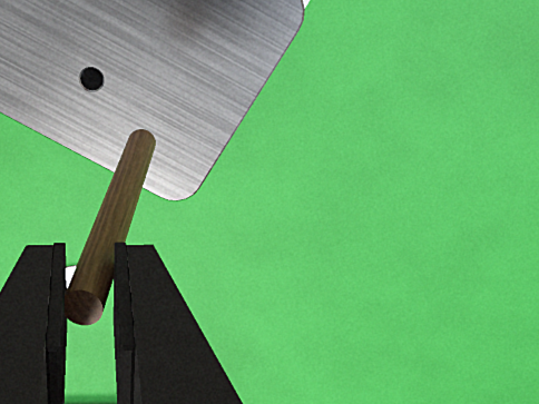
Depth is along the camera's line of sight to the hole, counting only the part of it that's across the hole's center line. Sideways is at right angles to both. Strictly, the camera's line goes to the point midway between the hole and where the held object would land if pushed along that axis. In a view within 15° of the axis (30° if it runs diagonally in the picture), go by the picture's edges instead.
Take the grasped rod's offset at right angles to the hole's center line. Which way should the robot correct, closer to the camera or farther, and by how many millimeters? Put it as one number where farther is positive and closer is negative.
+10.7 mm
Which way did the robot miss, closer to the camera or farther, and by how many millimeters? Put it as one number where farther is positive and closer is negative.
-10.7 mm
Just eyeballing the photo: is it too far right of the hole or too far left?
It's too far right.
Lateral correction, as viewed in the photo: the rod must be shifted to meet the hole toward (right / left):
Left
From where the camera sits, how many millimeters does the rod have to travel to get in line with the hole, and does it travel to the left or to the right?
17.9 mm, to the left
